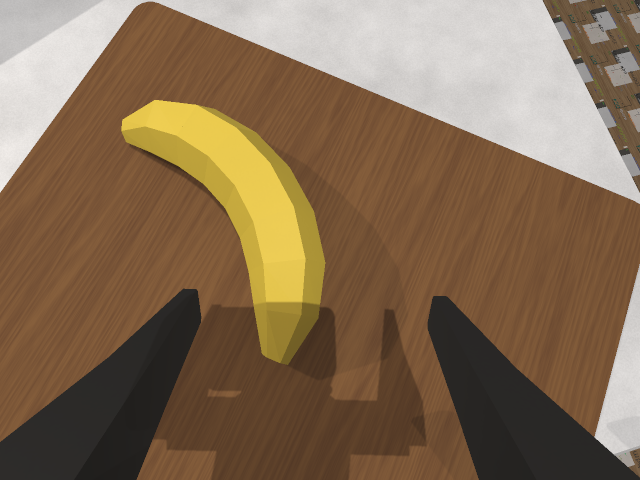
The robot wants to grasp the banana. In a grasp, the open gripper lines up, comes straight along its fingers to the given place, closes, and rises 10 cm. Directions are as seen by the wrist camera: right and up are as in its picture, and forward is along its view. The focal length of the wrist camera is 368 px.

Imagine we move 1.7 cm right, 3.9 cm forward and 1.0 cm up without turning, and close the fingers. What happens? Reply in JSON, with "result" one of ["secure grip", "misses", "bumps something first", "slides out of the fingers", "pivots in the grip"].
{"result": "bumps something first"}

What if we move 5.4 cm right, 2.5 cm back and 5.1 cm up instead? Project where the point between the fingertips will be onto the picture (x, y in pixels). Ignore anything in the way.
(524, 125)

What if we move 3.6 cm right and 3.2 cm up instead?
(425, 208)

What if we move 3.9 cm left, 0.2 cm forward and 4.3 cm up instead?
(198, 177)

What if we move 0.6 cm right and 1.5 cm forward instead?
(330, 299)
